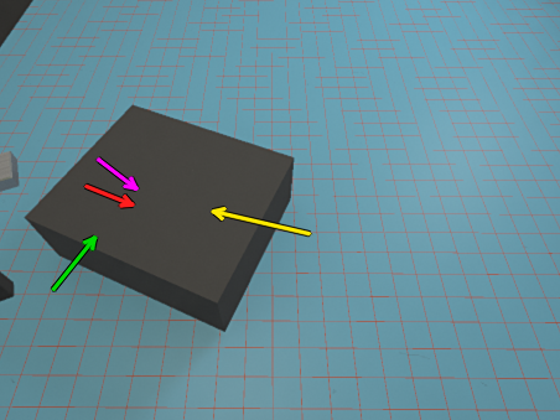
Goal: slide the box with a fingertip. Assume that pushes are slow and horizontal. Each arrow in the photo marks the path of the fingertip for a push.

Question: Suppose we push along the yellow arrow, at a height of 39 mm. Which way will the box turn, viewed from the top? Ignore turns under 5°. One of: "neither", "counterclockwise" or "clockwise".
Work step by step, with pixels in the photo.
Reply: The push goes from (309, 233) to (213, 211).
In the photo, it goes mostly left.
The center of mass is at (174, 207). Projected to the push's height, it's at (172, 203).
The push's line passes through the center of mass.
Pushing left, through the center of mass, slides it with almost no turn.
Answer: neither
